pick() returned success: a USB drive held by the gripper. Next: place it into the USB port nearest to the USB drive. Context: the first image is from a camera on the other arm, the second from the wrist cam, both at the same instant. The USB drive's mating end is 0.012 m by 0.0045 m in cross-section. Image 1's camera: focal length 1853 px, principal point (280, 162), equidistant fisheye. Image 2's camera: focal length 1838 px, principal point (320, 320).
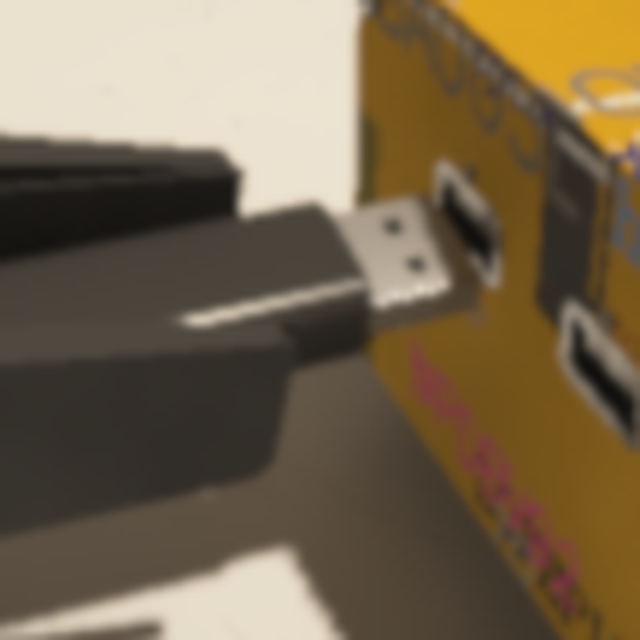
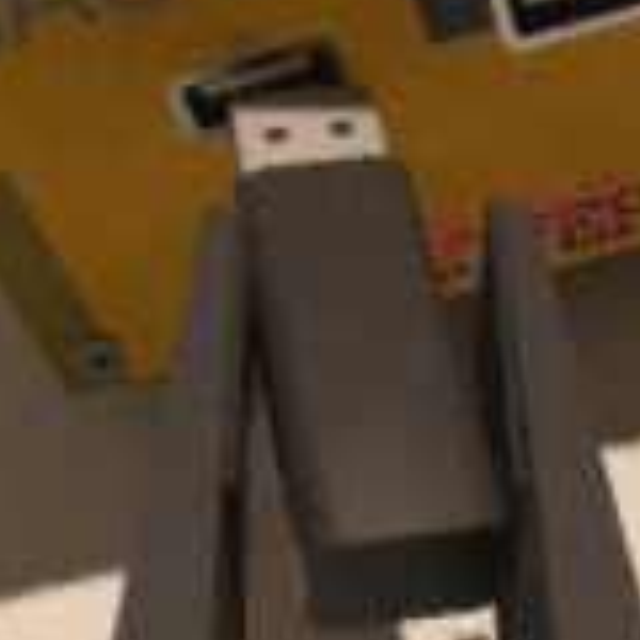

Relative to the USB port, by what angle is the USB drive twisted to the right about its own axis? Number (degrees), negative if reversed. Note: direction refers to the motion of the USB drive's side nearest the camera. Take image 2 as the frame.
17
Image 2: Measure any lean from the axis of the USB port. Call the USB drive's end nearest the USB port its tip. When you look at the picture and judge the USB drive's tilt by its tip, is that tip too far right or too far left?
The tip is too far left.
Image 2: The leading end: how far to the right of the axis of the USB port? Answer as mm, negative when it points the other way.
3.2
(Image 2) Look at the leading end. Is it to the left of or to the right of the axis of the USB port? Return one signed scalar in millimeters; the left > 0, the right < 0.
-3.2
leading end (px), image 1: (454, 250)
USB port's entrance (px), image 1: (467, 222)
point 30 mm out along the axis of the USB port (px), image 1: (169, 274)
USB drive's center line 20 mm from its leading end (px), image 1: (261, 294)
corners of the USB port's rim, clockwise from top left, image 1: (443, 170), (496, 229), (493, 277), (440, 216)
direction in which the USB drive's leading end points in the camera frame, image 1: [0.92, -0.18, 0.35]
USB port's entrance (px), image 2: (259, 89)
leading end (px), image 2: (298, 108)
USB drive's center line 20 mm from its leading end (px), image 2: (337, 273)
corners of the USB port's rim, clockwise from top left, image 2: (178, 88), (321, 46), (339, 91), (199, 131)
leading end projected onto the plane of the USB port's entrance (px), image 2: (296, 87)
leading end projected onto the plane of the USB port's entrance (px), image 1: (480, 245)
